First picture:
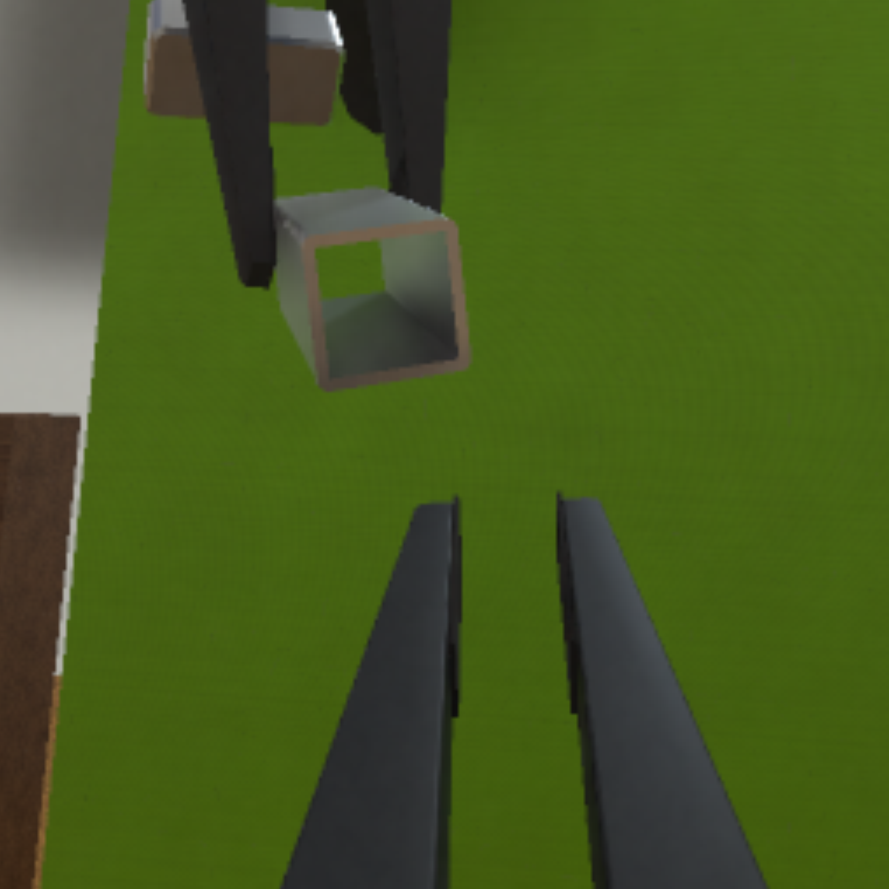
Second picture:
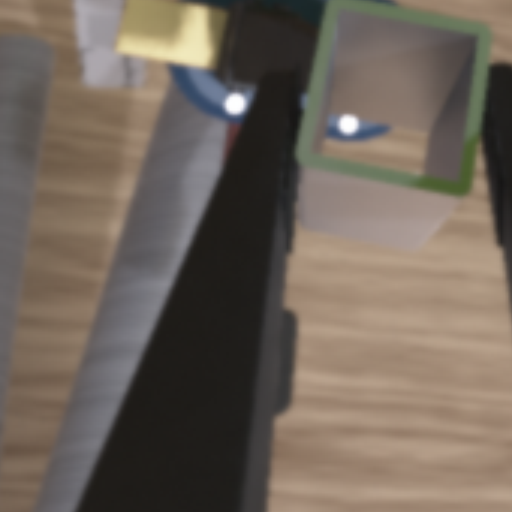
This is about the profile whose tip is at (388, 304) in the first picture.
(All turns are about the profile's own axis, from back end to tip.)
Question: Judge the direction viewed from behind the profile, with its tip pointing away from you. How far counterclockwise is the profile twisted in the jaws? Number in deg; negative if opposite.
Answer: -12
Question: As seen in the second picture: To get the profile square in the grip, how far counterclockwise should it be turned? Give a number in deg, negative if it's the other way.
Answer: +12
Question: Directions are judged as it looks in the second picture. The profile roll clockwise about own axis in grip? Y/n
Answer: yes
